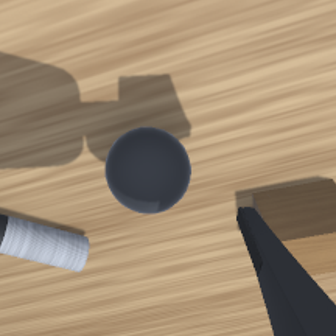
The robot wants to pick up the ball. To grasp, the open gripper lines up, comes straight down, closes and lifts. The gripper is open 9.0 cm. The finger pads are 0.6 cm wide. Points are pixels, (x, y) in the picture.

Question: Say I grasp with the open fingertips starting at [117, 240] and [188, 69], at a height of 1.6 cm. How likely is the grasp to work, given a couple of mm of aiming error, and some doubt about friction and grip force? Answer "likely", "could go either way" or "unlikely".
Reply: likely
